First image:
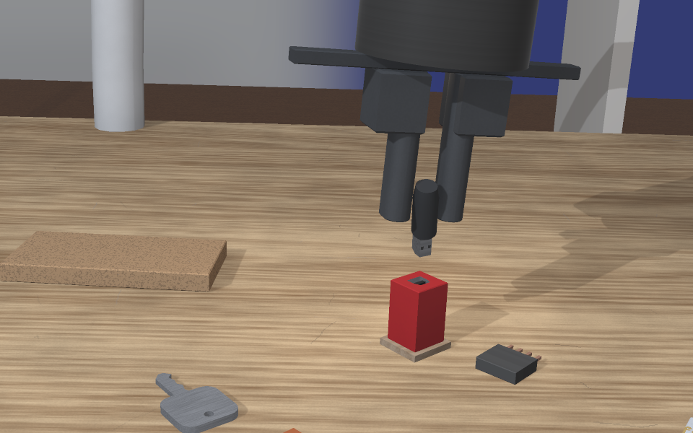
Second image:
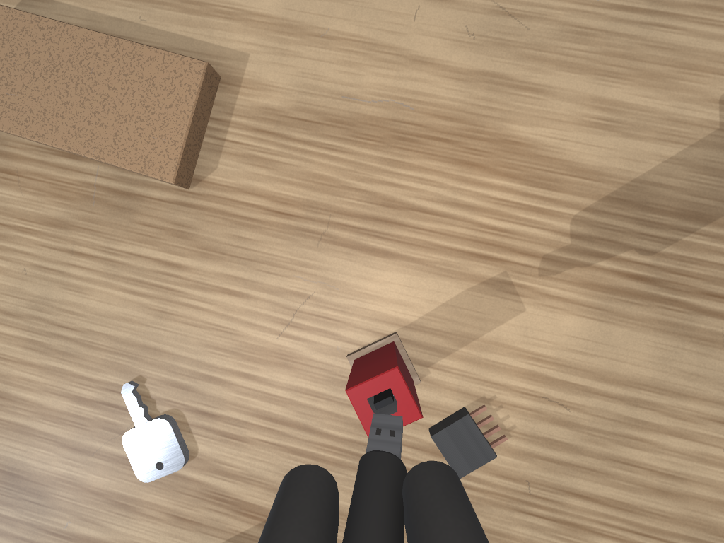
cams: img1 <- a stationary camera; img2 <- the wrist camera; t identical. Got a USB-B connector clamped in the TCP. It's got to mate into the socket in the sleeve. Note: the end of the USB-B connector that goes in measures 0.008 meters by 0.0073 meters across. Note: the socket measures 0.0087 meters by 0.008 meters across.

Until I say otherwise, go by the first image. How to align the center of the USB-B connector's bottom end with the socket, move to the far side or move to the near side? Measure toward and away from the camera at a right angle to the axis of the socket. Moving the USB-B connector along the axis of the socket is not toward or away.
near side
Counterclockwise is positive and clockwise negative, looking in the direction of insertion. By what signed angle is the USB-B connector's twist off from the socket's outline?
-25°
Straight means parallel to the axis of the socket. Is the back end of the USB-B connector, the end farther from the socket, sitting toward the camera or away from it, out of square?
Toward the camera
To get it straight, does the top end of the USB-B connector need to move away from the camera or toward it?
Away
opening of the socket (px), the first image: (419,281)
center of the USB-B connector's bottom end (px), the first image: (422,251)
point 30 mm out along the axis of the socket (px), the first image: (423,220)
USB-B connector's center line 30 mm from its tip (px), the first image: (425,201)
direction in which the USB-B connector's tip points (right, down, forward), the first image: [0.01, 0.77, 0.64]
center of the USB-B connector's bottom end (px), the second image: (388,424)
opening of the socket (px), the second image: (383,404)
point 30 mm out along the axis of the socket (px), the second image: (384,471)
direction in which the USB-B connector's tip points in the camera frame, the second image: [0.20, -0.36, 0.91]
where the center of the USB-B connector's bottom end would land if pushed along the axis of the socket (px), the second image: (387,399)
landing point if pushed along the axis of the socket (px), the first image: (420,279)
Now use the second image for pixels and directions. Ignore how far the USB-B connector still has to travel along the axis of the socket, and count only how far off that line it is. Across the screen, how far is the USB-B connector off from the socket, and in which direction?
1 mm to the right
